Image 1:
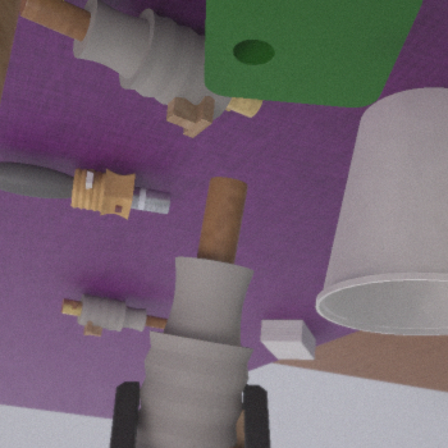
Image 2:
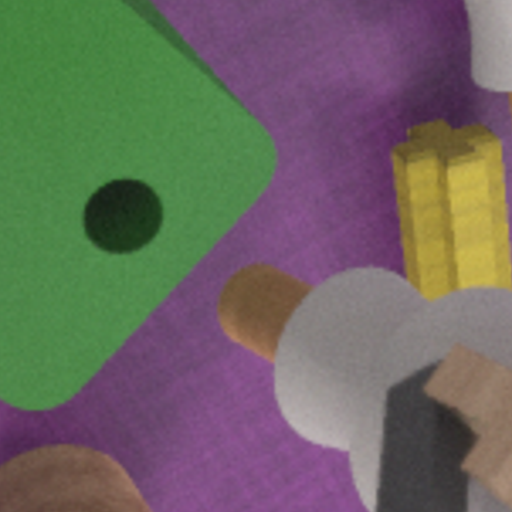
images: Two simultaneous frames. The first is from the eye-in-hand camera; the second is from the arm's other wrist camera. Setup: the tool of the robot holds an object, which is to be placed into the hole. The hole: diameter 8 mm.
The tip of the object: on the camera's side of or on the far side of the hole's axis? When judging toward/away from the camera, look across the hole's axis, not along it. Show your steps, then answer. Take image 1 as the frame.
Image 1: tip at [229, 181], hole at [253, 53]
Image 2: tip at [252, 302], hole at [123, 216]
Let g be the gap along the axis, d the offset away from image 1's camera, and s the offset to the right in image 1
s ≈ -2.5 mm
In image 1 it looks 23.1 mm out along the axis: 0.82 g + 0.57 d + 0.01 s = 23.1
In image 2 it looks 5.2 mm across the axis (right is positive): 0.96 d - 0.29 s = 5.2
Solving: g = 25.0 mm, d = 4.7 mm
Answer: Far side
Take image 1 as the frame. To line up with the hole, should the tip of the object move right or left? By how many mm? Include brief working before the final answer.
Tip at [229, 181], hole at [253, 53]
Gap along the axis ≈ 24.8 mm
Pushed straight in, it lands at [239, 66]
Its miss has a component of 12.7 px left
Scale that way ≈ 5.06 px/mm
Offset = 12.7 / 5.06 = 2.5 mm
Answer: Right, 2.5 mm
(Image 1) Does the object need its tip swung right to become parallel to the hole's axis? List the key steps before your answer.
Tip at [229, 181]
50 mm back along its center line: [185, 432]
If it were straight, that would be at [205, 436]
The difference has a component of 21.9 px left
At about 5.21 px/mm, that's 21.9 / 5.21 = 4.2 mm
Its back end leans asin(4.2 / 50) = 5° that way, so its tip points right
Answer: No
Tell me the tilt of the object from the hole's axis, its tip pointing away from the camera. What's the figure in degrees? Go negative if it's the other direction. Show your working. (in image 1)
If it were straight, the object would be seen about 65° from end-on
It's seen about 78° from end-on
Its back end leans 78 - 65 = 13° away from the camera, so its tip points towards the camera
Answer: -13
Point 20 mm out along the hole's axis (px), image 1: [245, 148]
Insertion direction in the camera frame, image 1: [0.09, -0.98, 0.17]
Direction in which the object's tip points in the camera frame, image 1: [0.17, -0.98, -0.08]
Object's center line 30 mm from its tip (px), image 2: [451, 410]
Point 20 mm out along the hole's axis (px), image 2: [182, 303]
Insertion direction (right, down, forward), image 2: [-0.43, -0.49, 0.76]
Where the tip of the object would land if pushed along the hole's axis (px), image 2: [173, 195]
